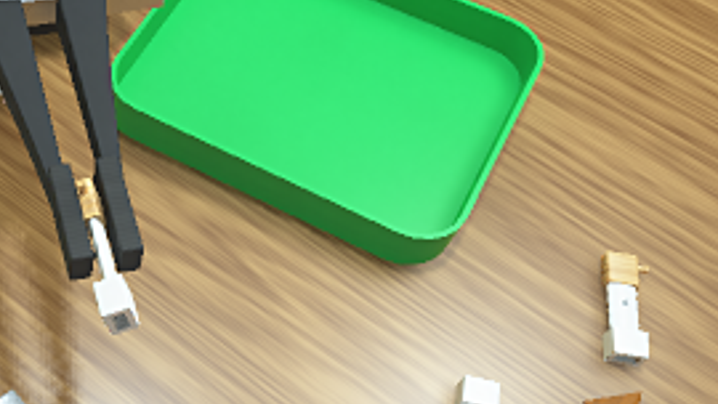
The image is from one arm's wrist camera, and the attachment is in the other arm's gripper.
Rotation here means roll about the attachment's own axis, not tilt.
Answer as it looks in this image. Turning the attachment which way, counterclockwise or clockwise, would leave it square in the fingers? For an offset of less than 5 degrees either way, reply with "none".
clockwise
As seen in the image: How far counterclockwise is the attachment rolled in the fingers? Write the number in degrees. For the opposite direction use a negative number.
+18.7
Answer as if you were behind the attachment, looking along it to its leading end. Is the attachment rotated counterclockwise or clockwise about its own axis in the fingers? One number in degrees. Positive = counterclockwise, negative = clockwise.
-18.7
